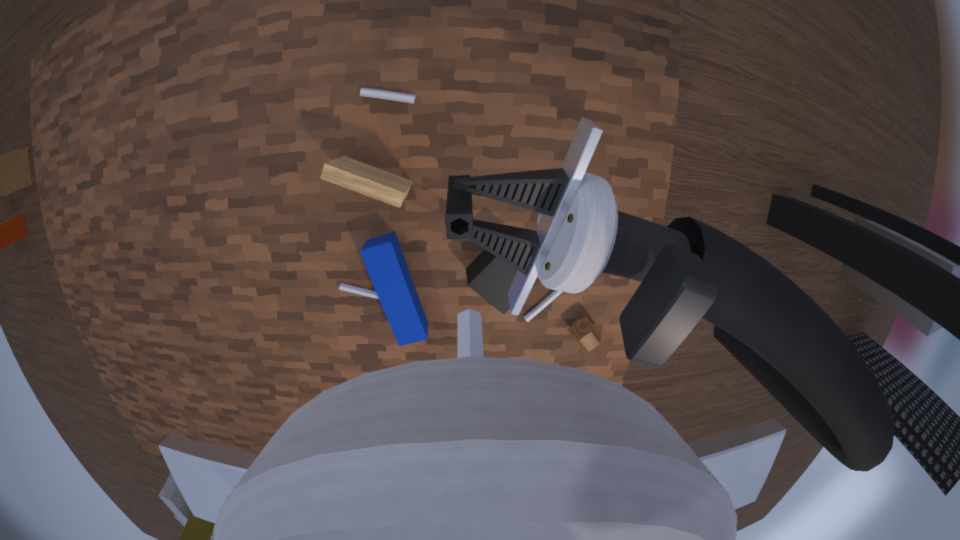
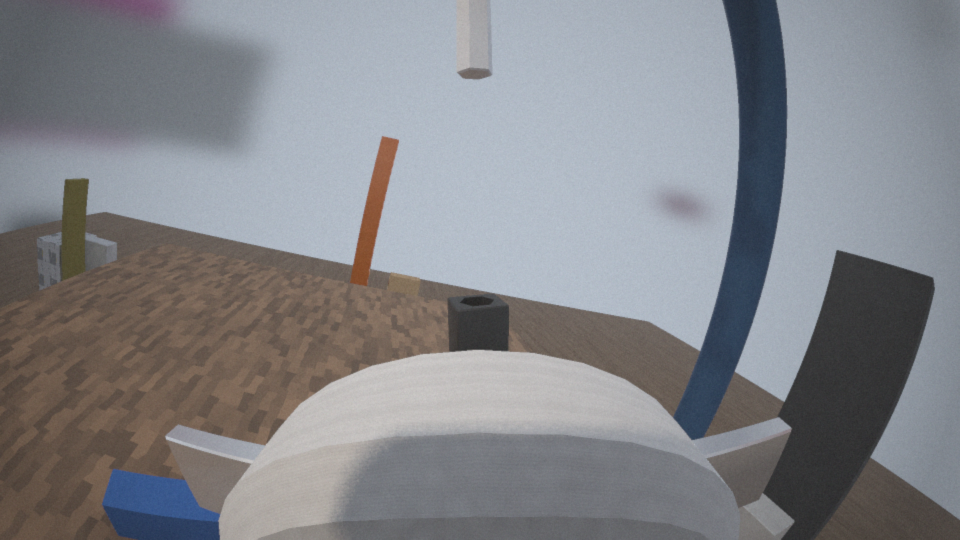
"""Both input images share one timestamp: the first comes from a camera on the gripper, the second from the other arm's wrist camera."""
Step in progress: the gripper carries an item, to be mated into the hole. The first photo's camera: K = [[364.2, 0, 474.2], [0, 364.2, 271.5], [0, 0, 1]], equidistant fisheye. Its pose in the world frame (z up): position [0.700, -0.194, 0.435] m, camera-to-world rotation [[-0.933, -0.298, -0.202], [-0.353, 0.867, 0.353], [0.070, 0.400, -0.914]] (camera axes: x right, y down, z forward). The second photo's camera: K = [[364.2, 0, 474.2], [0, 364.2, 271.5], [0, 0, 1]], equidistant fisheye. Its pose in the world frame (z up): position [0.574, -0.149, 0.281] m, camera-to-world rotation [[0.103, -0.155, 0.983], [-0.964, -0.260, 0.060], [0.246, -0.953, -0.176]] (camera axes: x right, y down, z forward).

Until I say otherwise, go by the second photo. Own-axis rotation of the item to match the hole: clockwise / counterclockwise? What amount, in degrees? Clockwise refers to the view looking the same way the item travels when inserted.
Counterclockwise, 0.1°

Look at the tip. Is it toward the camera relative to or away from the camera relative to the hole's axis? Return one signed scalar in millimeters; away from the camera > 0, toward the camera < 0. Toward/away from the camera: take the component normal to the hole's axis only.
-4

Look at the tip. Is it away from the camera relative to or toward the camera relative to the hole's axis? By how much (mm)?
Toward, 4 mm

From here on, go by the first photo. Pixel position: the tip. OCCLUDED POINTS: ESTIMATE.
(469, 317)

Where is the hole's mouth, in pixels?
(459, 226)

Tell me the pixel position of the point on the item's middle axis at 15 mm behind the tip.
(470, 347)

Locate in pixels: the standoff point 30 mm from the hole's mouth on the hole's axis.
(459, 261)

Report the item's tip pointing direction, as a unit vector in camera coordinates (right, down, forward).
[-0.03, -0.62, 0.78]

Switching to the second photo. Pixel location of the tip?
(474, 74)

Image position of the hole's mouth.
(477, 301)

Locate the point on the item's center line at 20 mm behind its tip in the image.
(473, 12)

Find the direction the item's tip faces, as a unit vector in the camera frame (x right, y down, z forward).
[0.01, 0.98, 0.21]

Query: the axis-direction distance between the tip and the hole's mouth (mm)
64 mm

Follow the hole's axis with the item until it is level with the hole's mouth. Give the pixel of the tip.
(477, 305)

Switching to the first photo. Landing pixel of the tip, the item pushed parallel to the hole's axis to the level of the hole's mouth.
(467, 228)

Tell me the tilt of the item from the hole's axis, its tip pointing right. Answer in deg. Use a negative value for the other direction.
0.0
